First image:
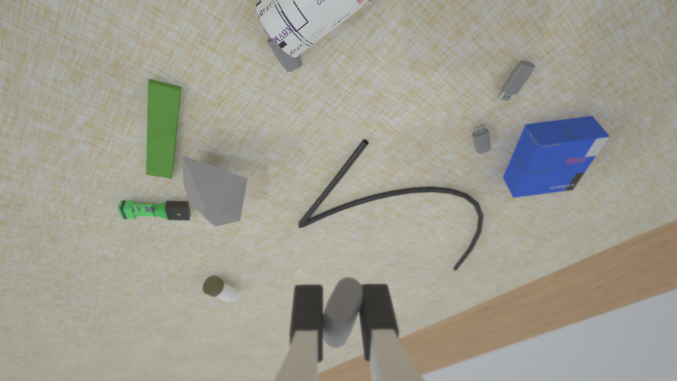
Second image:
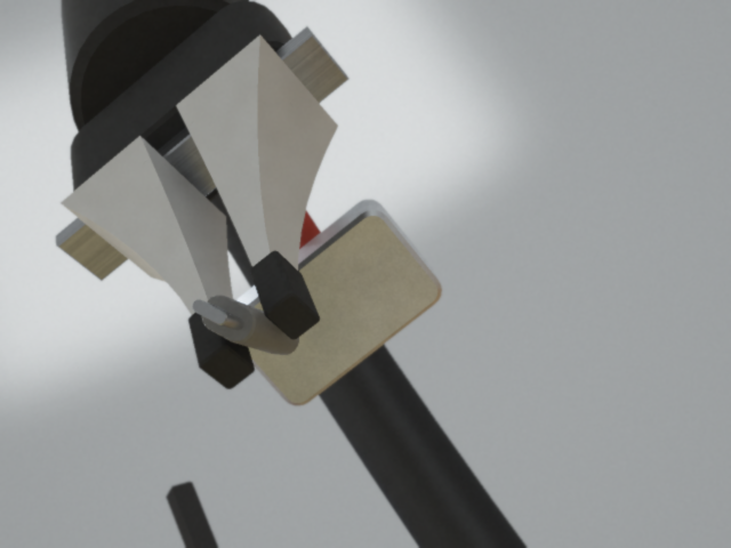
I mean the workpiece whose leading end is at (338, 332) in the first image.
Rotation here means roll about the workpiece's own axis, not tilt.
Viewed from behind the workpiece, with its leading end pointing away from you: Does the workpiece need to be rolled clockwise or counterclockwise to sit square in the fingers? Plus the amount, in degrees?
counterclockwise, 28 degrees

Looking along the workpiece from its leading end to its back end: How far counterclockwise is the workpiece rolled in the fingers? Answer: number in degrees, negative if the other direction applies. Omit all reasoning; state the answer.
28

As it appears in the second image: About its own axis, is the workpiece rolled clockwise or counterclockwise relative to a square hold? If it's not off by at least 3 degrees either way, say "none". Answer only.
counterclockwise
